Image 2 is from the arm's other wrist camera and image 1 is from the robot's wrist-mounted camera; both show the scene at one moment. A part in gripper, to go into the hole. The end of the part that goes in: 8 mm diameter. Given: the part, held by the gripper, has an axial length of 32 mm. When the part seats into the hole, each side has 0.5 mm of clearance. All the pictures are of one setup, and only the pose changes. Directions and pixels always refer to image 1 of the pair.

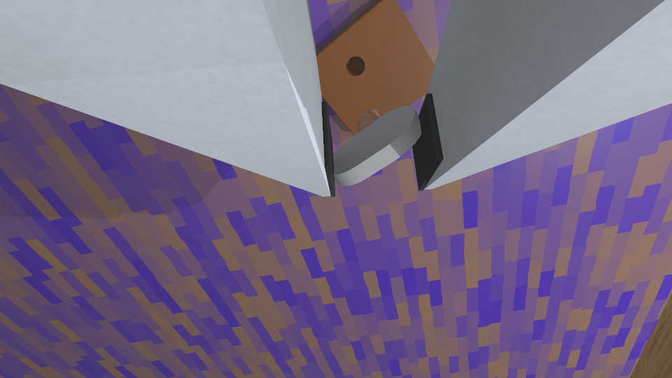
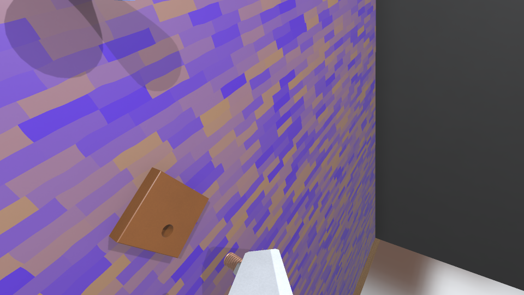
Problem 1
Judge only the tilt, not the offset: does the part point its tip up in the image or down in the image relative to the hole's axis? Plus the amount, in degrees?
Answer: 2° down

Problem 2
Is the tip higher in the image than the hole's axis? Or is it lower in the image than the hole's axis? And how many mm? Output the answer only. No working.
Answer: 4 mm lower

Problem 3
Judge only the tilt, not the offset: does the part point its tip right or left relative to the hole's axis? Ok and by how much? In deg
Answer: 2° right

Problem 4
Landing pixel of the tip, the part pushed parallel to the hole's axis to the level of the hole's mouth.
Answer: [357, 75]

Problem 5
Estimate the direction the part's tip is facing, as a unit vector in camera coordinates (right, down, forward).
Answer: [0.03, -0.53, 0.85]

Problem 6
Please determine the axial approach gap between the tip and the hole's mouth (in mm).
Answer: 54

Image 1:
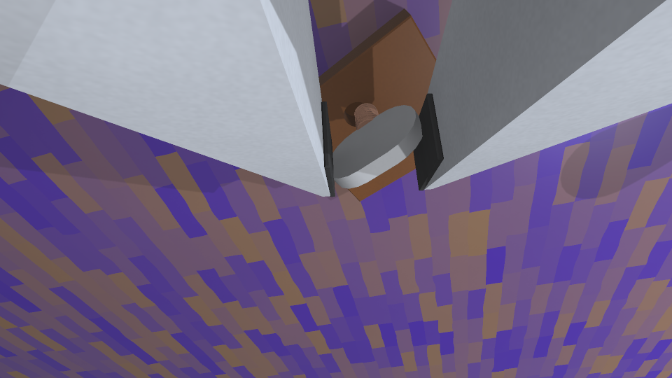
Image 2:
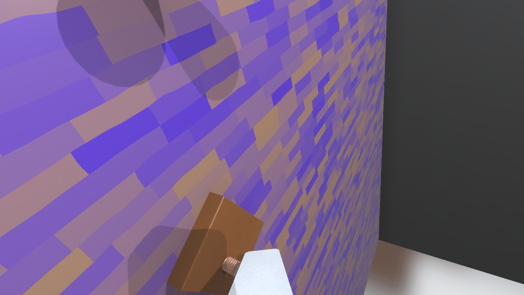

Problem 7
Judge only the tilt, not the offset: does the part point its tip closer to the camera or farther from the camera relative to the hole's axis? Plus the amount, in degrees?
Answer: 0°

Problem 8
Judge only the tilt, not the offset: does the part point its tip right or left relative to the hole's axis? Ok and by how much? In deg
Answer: 0°

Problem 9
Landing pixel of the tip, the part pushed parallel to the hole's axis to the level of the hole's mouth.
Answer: [366, 113]

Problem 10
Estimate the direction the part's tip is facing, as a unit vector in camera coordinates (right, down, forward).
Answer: [-0.02, -0.62, 0.79]

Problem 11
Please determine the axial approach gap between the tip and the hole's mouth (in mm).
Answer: 0

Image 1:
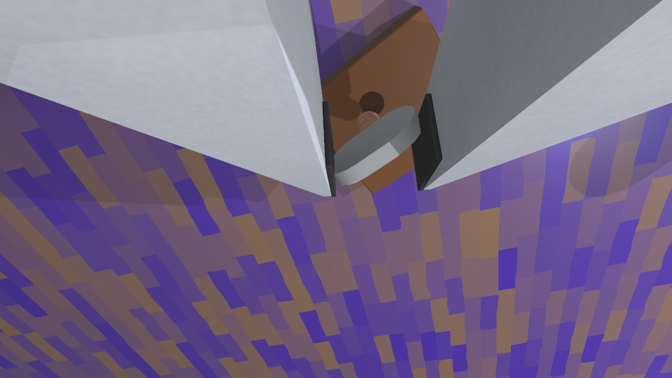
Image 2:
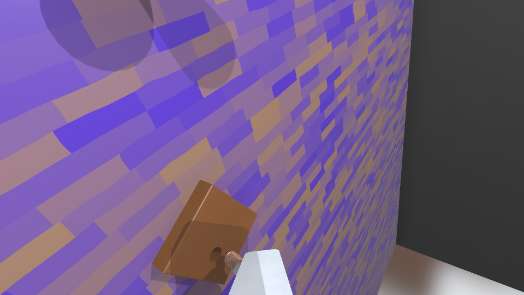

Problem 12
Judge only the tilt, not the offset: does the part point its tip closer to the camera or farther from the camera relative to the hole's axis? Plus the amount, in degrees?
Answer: 4° farther

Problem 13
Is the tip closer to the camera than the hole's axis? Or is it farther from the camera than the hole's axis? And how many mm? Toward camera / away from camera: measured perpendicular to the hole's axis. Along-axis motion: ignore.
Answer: 3 mm farther

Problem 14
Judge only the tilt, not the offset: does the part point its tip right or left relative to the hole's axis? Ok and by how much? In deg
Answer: 1° right

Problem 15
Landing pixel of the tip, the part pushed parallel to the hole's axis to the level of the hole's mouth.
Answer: [367, 115]

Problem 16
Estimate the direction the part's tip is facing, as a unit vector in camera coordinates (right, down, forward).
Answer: [0.03, -0.49, 0.87]

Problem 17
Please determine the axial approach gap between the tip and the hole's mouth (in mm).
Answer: 7

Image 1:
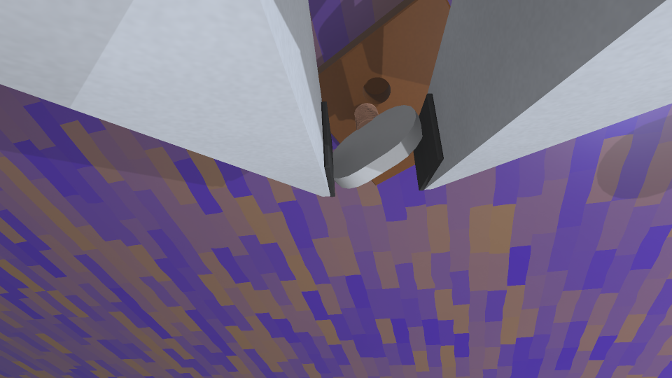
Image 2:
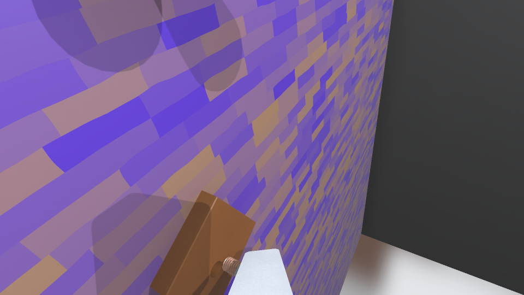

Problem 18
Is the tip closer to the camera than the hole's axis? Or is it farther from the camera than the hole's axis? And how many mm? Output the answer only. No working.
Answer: 7 mm farther

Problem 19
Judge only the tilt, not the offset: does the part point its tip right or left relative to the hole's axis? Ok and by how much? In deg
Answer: 5° left

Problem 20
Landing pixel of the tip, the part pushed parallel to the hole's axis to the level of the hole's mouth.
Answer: [366, 112]

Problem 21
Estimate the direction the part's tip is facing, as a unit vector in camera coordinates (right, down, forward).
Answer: [-0.02, -0.62, 0.79]

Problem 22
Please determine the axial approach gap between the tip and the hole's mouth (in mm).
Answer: 1

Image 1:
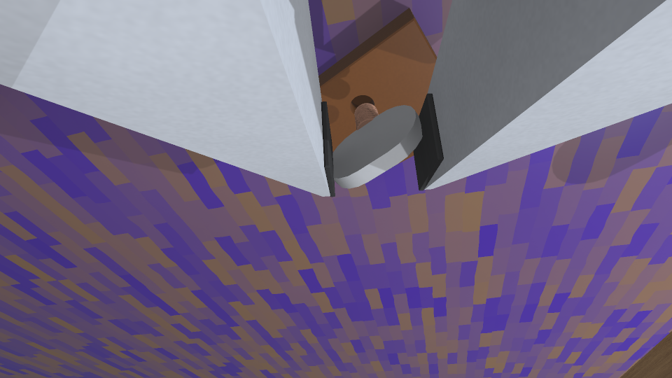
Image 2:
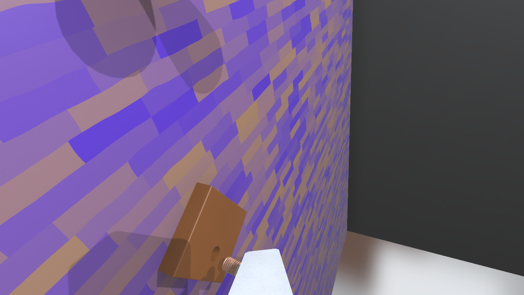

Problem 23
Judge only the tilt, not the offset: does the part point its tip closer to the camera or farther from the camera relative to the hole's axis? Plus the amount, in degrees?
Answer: 6° farther

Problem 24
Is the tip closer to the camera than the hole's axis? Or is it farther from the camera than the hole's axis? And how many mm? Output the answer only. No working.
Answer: 3 mm closer

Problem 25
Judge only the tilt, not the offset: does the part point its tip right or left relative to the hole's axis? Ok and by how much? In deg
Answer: 3° left

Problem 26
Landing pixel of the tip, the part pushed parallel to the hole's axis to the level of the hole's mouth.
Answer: [364, 97]

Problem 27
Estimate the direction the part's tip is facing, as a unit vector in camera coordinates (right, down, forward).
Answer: [-0.02, -0.62, 0.79]

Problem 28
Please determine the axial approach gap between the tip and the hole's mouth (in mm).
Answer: 11
